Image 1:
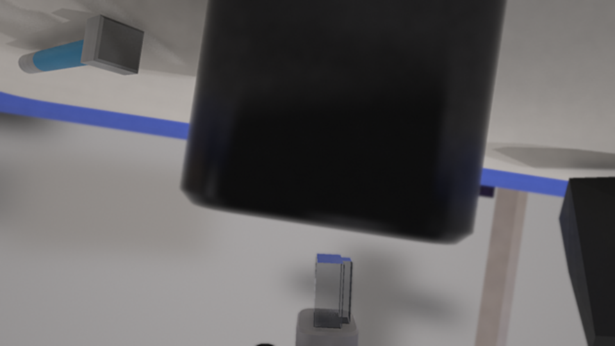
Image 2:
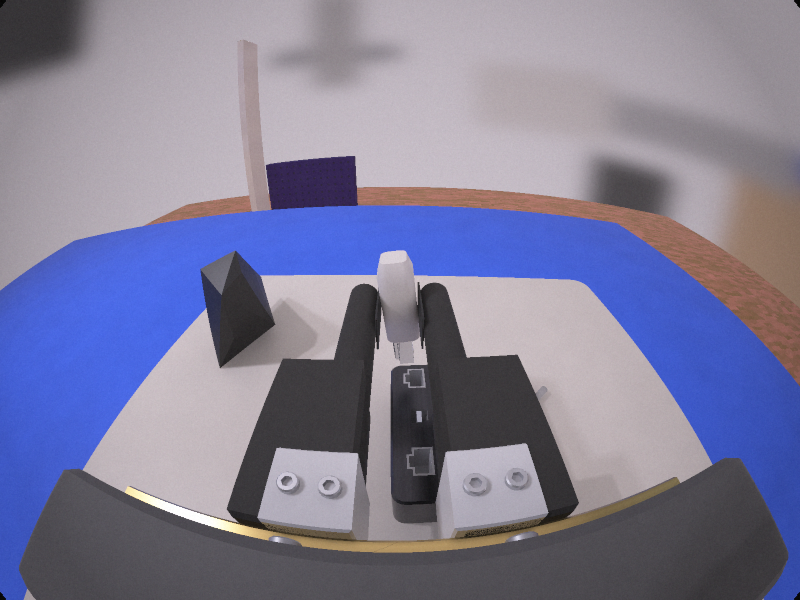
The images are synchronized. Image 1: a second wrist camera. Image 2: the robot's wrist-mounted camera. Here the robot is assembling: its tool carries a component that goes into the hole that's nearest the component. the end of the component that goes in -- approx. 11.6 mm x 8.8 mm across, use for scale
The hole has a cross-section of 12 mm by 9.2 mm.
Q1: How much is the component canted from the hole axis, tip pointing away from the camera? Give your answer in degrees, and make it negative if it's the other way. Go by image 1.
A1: 0
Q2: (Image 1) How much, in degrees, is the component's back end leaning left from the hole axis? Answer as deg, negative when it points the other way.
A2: -6
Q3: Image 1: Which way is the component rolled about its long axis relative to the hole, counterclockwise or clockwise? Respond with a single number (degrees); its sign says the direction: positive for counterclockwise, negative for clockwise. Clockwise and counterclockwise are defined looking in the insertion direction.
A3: -1
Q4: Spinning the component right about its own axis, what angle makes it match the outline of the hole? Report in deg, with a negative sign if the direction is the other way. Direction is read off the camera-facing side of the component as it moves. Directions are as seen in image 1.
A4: -1
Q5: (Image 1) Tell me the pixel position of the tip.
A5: [329, 258]
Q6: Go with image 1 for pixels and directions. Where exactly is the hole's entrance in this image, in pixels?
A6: [319, 191]
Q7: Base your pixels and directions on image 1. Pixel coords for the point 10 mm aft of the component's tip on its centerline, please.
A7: [327, 299]
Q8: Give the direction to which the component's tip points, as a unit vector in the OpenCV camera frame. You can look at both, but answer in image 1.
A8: [0.04, -1.00, 0.02]
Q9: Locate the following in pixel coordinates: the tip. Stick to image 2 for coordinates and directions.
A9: [406, 355]
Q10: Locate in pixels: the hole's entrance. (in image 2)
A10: [416, 378]
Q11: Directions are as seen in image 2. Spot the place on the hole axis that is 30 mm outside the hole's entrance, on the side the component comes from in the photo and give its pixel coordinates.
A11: [417, 332]
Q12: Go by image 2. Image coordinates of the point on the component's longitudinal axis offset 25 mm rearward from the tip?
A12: [401, 313]
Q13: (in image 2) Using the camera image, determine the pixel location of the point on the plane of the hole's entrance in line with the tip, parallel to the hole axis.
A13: [406, 378]
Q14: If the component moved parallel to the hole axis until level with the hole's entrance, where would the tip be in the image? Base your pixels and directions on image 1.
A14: [339, 194]
